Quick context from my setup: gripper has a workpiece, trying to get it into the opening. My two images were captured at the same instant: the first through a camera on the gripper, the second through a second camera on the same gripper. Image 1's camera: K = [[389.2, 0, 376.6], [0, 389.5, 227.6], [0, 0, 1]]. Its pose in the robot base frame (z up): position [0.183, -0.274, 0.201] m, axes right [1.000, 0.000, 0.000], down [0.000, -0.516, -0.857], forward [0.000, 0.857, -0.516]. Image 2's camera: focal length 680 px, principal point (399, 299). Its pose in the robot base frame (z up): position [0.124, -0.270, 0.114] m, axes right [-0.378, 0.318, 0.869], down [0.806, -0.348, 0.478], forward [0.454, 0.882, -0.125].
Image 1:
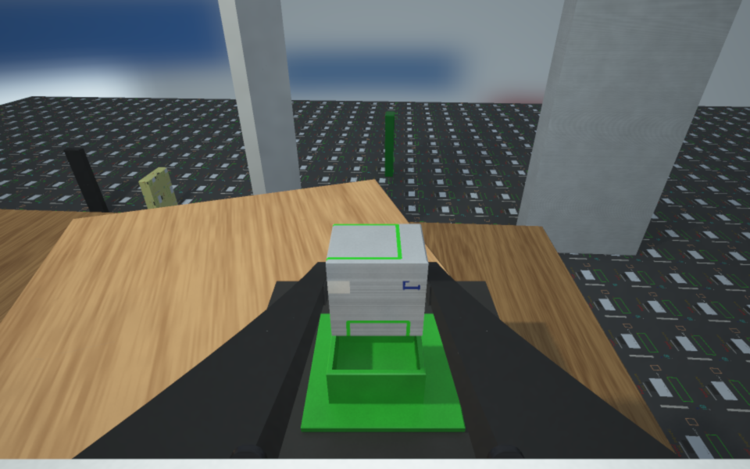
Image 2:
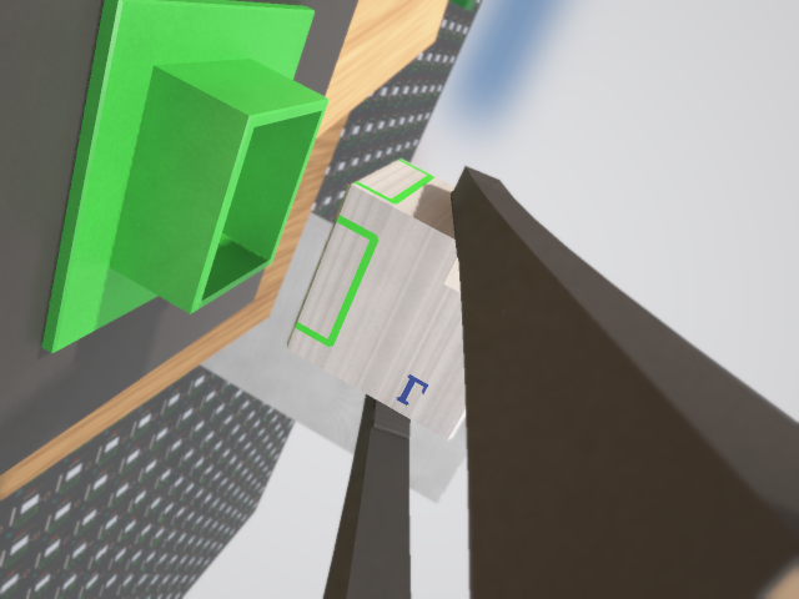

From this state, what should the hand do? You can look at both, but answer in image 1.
It's lined up and straight, so guide it straight in.
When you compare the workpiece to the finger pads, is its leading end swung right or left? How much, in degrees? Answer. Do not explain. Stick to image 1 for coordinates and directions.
0 degrees
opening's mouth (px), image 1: (376, 343)
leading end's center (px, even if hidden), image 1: (377, 313)
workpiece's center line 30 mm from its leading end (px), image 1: (377, 256)
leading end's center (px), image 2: (342, 249)
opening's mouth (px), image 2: (263, 203)
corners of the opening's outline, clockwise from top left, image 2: (254, 127), (322, 110), (270, 259), (200, 301)
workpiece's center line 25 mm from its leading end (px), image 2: (450, 308)
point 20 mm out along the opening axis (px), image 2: (346, 248)
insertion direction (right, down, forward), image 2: [-0.87, -0.48, 0.12]
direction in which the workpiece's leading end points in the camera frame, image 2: [-0.87, -0.48, 0.12]
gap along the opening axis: 19.5 mm
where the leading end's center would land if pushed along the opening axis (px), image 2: (262, 205)
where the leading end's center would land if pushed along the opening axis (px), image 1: (377, 344)
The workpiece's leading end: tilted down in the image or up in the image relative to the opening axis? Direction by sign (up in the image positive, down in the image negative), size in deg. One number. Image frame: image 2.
0
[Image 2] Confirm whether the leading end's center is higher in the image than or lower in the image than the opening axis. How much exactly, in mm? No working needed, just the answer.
lower, 0.5 mm
